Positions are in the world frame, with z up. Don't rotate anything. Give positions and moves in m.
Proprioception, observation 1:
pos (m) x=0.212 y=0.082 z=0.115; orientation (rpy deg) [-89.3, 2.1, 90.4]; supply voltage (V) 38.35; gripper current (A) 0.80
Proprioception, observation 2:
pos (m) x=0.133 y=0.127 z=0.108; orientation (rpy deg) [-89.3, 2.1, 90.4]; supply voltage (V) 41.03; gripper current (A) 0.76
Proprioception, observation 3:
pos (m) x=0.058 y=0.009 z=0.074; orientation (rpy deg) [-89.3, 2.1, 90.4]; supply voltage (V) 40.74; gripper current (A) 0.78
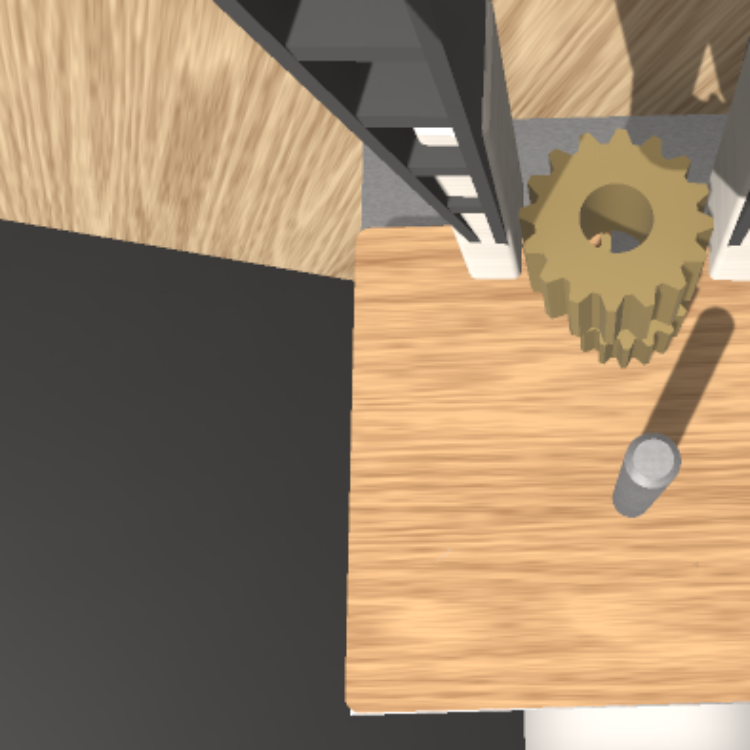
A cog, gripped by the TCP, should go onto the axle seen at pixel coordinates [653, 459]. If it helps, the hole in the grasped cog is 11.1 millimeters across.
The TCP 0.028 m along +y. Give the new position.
x=0.058 y=0.037 z=0.074
